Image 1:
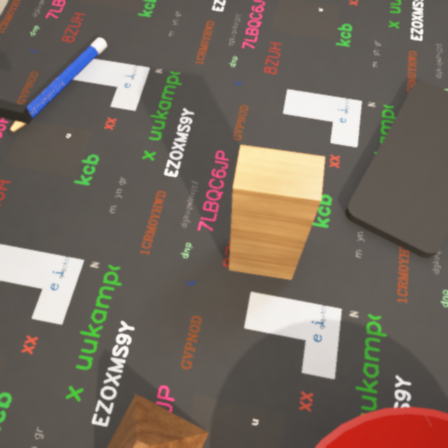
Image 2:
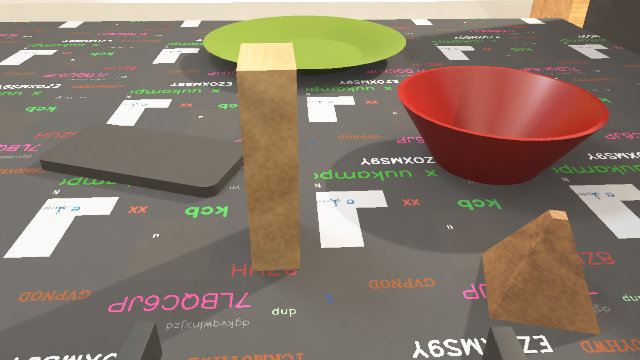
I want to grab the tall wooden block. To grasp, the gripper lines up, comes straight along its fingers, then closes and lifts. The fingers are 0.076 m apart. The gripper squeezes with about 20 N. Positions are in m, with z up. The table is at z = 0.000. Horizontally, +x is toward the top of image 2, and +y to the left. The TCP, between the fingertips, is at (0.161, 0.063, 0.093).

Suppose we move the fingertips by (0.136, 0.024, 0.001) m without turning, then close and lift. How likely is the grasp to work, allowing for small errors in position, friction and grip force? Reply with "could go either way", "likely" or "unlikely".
could go either way
